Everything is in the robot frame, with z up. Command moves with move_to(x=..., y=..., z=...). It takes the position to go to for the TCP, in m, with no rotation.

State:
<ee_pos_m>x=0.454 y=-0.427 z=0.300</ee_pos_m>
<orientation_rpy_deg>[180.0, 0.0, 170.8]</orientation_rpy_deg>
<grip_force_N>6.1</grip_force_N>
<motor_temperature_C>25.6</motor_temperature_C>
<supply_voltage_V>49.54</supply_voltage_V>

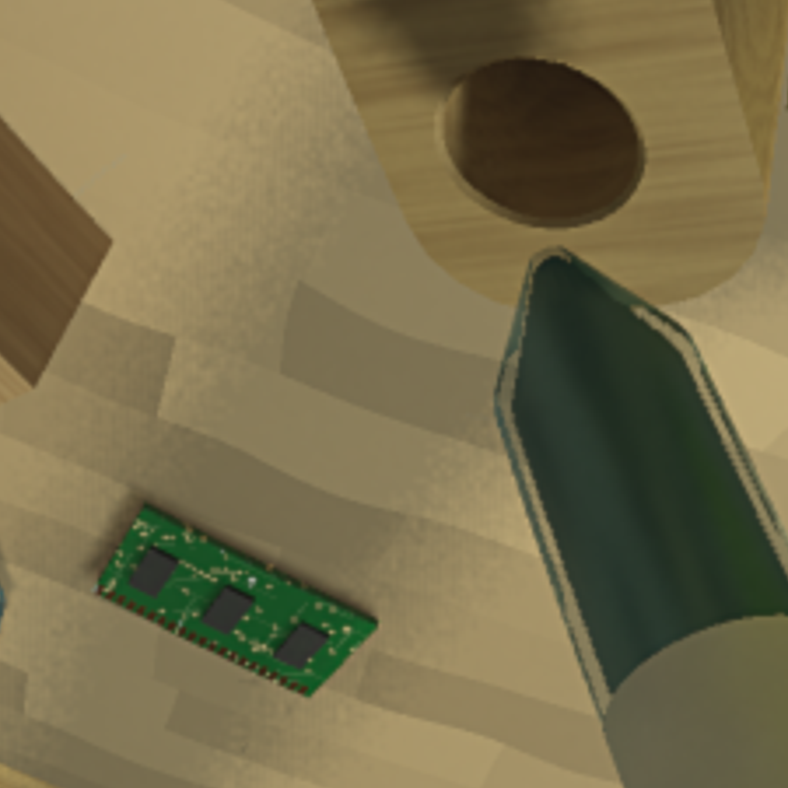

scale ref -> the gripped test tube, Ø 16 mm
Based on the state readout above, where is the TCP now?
x=0.454 y=-0.427 z=0.300
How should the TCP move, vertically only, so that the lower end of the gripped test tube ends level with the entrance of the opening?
move_to(x=0.454, y=-0.427, z=0.292)
